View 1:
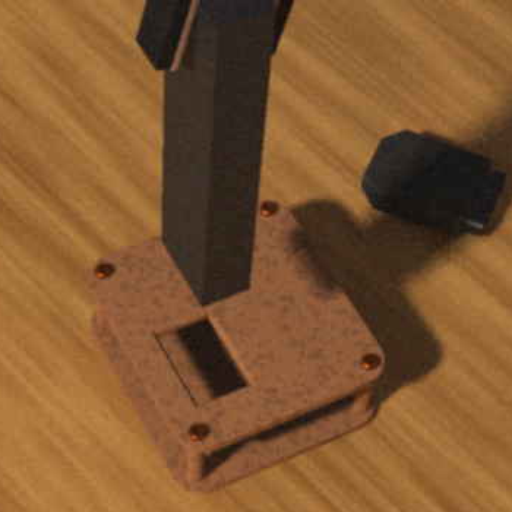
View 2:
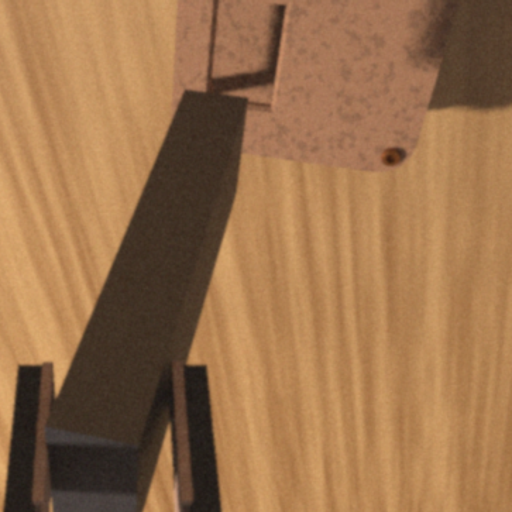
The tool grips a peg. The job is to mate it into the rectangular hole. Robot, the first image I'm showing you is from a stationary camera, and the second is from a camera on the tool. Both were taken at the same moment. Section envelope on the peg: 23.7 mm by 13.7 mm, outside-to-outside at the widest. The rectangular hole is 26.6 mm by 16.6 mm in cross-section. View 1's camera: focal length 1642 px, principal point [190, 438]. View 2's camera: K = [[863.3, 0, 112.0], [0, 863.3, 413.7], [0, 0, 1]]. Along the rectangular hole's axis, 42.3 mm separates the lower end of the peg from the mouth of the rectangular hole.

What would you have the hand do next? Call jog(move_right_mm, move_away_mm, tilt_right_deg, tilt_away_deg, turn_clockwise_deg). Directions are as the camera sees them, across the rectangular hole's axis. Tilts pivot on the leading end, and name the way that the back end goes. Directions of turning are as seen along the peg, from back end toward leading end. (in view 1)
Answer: jog(0.9, 0.1, 0, 0, 0)

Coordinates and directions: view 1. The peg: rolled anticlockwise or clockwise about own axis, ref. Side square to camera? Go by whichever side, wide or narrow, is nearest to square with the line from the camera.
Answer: Anticlockwise

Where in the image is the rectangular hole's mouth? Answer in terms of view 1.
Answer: [203, 357]

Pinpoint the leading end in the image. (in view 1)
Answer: [205, 264]

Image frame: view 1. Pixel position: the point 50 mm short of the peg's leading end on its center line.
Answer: [212, 133]

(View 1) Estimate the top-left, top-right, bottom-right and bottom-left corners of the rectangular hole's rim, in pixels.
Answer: [155, 332], [208, 311], [251, 382], [198, 403]

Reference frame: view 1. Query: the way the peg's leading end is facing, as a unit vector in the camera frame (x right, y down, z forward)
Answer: [-0.03, 0.52, 0.85]

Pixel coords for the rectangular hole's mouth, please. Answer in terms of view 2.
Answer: [245, 56]

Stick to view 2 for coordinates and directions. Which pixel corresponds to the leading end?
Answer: [211, 143]

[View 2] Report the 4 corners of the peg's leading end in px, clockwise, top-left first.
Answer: [184, 88], [248, 97], [236, 193], [178, 184]

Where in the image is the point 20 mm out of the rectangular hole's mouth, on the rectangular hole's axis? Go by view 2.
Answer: [232, 95]

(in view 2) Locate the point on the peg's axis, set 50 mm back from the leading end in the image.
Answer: [161, 287]

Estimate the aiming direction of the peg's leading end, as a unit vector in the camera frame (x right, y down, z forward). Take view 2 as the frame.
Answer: [0.26, -0.73, 0.63]

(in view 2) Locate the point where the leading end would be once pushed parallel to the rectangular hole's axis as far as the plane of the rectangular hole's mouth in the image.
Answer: [242, 54]

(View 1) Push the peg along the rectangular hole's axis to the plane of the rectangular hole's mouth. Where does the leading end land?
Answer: [199, 357]

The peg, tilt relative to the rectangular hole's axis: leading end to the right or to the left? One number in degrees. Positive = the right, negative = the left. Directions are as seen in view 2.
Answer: 0
